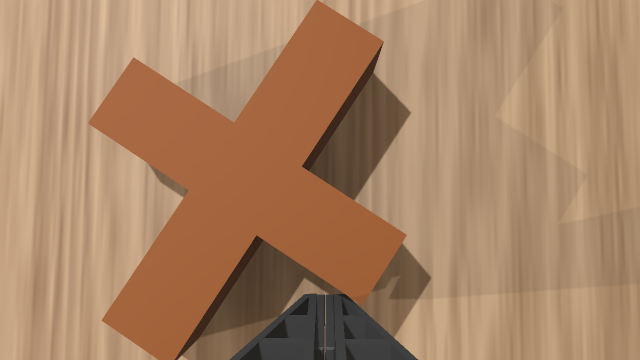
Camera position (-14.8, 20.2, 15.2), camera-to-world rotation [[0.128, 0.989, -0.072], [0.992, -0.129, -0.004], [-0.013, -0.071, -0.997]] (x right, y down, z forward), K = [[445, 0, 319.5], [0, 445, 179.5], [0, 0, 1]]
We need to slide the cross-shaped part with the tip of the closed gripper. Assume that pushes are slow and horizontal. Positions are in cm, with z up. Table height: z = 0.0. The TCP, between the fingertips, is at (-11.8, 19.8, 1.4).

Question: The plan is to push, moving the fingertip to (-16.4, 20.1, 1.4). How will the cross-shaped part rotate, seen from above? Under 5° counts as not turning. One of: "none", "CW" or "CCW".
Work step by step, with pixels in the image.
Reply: The push goes from (325, 312) to (315, 162).
In the image, it goes mostly up.
The center of mass is at (253, 181).
The push's line passes right of the center of mass.
Pushing up, right of the center of mass, turns it counterclockwise.
Answer: CCW

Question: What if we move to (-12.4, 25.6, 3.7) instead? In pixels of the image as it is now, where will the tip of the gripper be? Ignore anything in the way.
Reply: (548, 279)

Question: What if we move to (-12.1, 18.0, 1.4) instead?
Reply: (264, 307)
